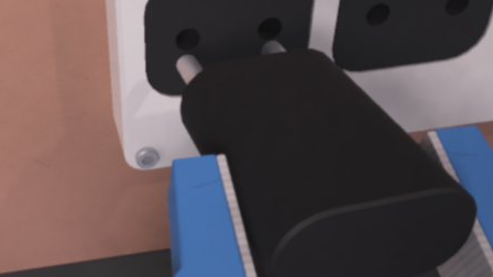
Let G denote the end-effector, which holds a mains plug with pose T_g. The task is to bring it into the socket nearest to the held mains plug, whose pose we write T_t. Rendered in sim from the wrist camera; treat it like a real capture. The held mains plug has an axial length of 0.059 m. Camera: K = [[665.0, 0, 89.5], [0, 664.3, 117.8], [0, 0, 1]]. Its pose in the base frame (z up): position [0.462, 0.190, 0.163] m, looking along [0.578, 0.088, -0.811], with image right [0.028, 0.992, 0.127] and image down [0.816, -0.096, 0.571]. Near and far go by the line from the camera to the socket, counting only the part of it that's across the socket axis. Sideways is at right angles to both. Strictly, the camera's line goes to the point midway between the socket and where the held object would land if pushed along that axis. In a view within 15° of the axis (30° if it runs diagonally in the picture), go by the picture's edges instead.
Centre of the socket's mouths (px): [228, 34]
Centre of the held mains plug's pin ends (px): [228, 55]
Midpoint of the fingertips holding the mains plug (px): [315, 163]
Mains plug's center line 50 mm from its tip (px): [345, 208]
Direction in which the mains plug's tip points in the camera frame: [-0.19, -0.55, 0.81]
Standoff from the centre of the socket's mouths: 9 mm
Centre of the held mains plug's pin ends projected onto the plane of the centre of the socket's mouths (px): [216, 36]
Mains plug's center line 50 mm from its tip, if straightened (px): [323, 215]
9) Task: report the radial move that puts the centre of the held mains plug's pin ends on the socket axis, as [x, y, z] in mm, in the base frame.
[-0.2, 2.9, 0.0]
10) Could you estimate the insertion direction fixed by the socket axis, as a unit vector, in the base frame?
[0.00, 0.00, -1.00]
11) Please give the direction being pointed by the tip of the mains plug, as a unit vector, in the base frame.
[0.02, -0.07, -1.00]
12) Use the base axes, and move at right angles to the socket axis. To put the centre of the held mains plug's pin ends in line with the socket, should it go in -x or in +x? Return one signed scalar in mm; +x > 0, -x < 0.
0
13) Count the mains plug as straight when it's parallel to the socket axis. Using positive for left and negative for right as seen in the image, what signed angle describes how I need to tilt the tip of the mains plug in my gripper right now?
-4°
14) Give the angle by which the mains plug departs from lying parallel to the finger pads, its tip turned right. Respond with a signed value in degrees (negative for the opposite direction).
-6
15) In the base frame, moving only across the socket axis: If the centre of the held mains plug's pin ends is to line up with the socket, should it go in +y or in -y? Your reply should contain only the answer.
+y
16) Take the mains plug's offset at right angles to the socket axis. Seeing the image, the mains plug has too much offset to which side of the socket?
The left
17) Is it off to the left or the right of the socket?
left
